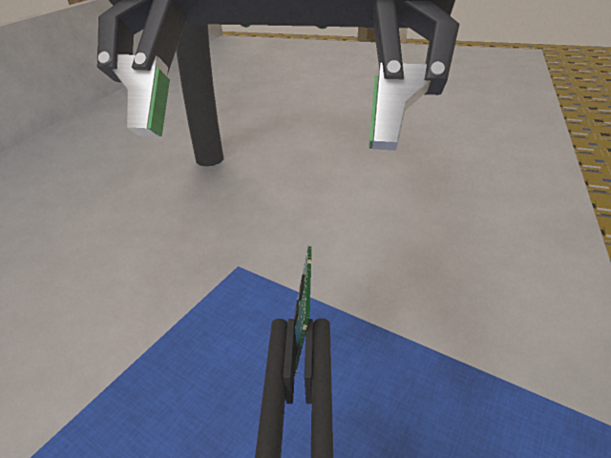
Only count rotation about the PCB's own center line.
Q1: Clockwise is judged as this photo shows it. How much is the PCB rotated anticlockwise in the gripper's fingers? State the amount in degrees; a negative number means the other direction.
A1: -11
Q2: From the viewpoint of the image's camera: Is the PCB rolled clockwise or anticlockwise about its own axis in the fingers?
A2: Clockwise
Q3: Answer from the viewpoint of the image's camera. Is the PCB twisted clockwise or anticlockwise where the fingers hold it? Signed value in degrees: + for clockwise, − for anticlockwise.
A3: 11
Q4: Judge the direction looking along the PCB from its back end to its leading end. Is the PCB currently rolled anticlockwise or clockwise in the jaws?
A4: Clockwise
